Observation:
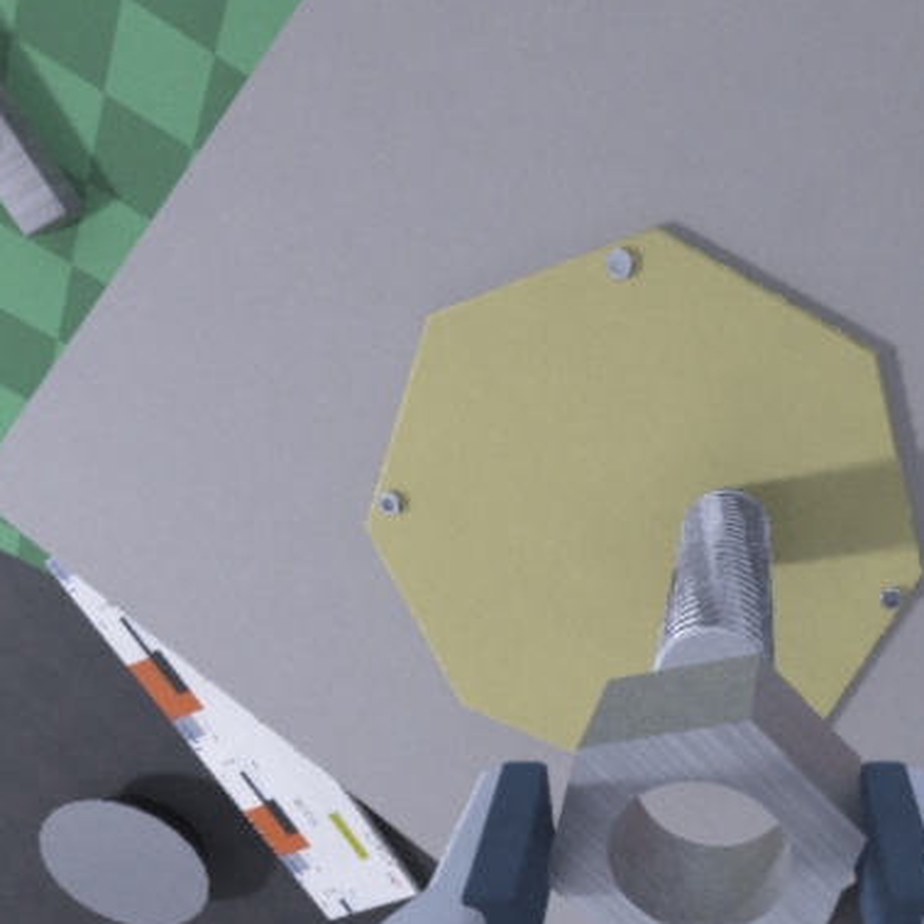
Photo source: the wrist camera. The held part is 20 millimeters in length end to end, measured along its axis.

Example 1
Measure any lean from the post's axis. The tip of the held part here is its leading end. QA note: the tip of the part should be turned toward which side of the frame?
Left
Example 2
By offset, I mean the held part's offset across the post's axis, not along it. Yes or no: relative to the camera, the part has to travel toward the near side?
No
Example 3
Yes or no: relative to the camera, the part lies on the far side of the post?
No
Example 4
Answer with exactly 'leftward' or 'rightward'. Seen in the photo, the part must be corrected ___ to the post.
leftward
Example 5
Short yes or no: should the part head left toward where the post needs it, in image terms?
Yes
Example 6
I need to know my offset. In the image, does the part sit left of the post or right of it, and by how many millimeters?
Right of it, 1.5 mm
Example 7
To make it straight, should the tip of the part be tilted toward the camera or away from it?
The tip should be tilted 2° toward the camera.
